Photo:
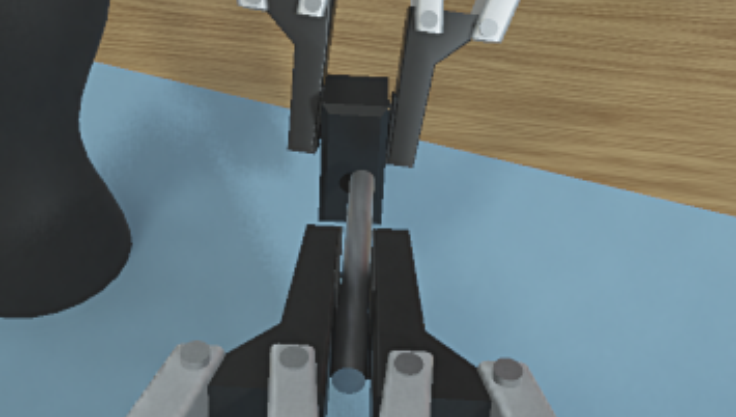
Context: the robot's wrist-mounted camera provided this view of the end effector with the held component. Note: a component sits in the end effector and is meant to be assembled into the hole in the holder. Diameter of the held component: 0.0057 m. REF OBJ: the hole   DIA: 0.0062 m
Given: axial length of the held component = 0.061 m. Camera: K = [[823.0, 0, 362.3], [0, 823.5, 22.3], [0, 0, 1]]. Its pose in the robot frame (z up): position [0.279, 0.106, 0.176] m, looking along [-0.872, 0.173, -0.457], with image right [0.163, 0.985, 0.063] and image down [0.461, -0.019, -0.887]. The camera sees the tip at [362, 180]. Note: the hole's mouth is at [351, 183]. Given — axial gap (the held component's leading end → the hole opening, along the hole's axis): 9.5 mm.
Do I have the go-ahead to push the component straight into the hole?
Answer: No. Move the component 3 mm to the left and 7 mm away from the viewer. Then push it straight in.

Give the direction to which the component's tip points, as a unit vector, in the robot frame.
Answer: [-0.98, 0.20, -0.09]

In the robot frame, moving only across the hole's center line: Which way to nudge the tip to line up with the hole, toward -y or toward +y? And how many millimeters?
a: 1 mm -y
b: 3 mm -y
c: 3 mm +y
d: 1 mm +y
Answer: b

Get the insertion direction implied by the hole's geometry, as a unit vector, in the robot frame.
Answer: [-0.98, 0.19, -0.08]
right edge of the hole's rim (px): [363, 183]
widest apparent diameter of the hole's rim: 24 px
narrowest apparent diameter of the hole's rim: 21 px
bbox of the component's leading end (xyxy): [350, 170, 374, 190]
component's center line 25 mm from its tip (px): [357, 247]
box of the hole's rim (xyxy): [339, 172, 363, 193]
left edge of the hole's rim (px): [339, 182]
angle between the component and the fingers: 1 degree
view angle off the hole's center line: 34 degrees
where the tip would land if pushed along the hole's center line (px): [363, 158]
